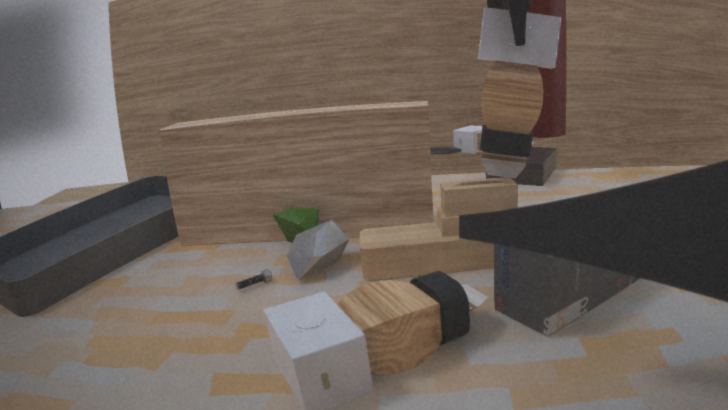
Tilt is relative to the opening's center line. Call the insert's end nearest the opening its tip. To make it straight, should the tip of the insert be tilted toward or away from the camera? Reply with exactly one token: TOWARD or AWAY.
AWAY

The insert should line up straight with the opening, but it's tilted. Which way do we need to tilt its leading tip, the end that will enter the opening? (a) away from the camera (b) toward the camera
a

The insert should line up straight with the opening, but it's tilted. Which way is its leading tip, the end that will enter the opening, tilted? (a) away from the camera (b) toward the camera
b

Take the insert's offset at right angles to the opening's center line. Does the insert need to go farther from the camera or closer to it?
Closer to the camera, by 3.6 mm.

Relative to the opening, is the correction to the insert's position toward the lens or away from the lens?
Toward the lens

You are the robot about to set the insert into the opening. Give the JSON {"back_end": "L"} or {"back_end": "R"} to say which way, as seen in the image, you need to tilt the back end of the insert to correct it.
{"back_end": "L"}

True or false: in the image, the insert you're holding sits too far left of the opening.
False

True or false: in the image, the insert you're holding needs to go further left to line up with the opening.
True
